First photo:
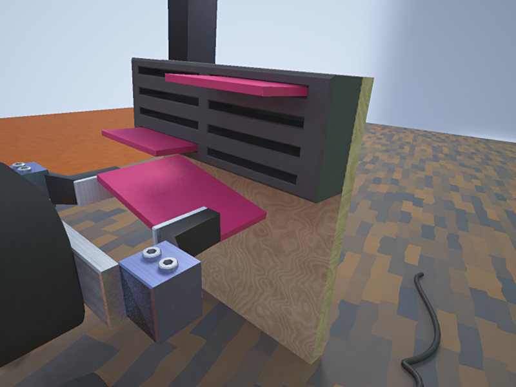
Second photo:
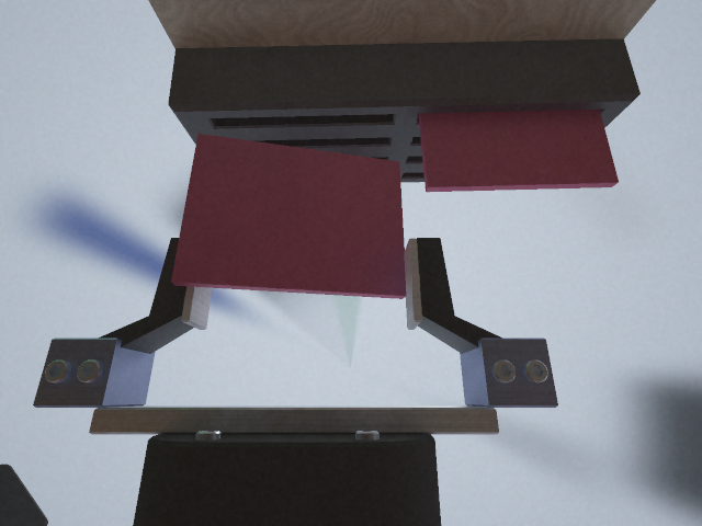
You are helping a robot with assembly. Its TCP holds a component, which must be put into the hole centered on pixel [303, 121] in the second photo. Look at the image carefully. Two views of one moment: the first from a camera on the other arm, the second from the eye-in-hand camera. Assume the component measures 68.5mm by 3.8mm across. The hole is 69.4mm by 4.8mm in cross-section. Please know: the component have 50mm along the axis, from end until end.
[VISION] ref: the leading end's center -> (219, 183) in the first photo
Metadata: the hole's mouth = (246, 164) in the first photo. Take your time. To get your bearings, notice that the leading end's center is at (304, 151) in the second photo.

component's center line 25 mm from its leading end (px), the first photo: (182, 196)
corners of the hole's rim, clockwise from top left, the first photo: (206, 147), (296, 176), (295, 185), (206, 155)
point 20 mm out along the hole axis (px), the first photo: (220, 169)
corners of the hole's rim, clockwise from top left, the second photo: (209, 119), (394, 115), (393, 123), (214, 127)
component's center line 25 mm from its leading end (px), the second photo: (300, 215)
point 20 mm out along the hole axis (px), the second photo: (302, 167)
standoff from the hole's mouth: 19 mm
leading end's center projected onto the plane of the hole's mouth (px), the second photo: (304, 106)
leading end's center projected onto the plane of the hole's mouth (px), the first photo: (243, 177)

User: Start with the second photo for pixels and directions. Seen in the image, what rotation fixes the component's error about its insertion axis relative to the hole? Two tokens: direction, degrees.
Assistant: anticlockwise 13

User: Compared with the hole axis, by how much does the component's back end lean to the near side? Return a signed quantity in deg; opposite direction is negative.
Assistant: 4

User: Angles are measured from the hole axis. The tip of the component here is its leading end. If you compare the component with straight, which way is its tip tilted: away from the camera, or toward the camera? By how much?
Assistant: Away from the camera, 4 degrees

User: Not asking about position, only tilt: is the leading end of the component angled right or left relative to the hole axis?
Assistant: right

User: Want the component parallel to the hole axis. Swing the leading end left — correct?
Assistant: yes

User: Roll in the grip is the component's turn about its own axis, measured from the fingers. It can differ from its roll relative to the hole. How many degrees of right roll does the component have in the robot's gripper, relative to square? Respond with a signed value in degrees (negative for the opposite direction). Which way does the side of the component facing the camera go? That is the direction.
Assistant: 13

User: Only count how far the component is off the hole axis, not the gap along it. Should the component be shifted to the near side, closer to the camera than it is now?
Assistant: No

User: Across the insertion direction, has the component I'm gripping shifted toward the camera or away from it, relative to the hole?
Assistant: It has shifted toward the camera.
